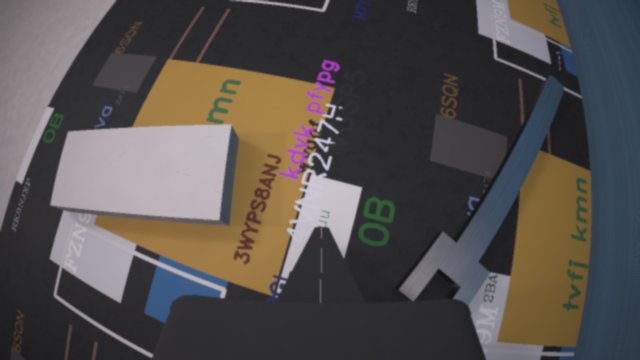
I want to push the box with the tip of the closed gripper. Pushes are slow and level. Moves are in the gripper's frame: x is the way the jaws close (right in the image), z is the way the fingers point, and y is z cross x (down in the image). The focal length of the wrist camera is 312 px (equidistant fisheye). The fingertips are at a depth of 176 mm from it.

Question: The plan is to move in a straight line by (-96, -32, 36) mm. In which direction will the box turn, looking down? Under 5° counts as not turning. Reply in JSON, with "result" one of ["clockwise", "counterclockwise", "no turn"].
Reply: {"result": "counterclockwise"}

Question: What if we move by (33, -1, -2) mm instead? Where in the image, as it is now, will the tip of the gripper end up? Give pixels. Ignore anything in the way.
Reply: (380, 232)

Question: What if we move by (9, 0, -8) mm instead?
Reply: (338, 240)

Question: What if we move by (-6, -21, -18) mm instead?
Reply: (308, 221)

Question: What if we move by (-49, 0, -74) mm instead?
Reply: (203, 338)
